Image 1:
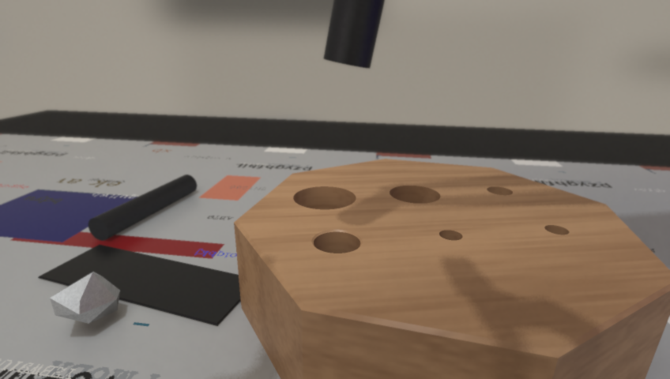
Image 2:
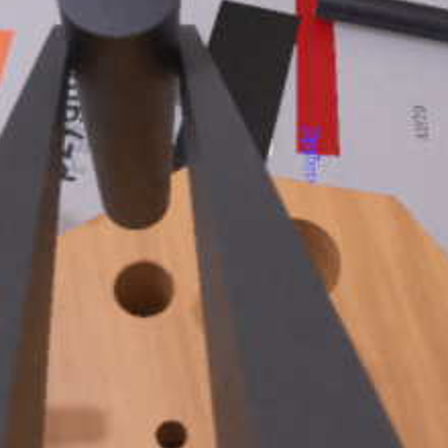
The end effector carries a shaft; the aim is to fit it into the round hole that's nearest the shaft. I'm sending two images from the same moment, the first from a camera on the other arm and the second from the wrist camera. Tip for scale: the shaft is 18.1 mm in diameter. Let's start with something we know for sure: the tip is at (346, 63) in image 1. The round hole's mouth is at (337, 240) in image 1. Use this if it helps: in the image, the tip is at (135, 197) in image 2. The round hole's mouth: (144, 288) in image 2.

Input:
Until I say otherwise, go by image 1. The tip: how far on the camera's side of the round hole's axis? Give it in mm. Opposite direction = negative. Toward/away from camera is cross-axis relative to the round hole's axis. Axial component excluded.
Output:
1
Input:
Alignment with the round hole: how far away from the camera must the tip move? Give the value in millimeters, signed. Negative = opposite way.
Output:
1
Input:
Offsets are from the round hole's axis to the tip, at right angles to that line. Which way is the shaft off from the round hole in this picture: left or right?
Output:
right
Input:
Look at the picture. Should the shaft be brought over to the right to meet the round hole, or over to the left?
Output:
left
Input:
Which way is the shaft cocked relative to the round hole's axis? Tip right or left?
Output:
left
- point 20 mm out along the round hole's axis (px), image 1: (337, 199)
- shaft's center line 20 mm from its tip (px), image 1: (358, 6)
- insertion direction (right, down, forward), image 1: [-0.01, 0.93, 0.36]
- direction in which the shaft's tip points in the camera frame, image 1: [-0.19, 0.91, 0.36]
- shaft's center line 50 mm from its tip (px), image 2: (129, 125)
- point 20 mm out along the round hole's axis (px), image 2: (143, 267)
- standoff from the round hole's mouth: 76 mm
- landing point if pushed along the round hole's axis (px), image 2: (142, 295)
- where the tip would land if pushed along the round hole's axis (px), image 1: (342, 241)
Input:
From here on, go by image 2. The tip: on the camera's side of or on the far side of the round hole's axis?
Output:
camera's side
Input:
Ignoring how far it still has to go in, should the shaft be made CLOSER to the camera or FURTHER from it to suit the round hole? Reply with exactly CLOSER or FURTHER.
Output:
FURTHER
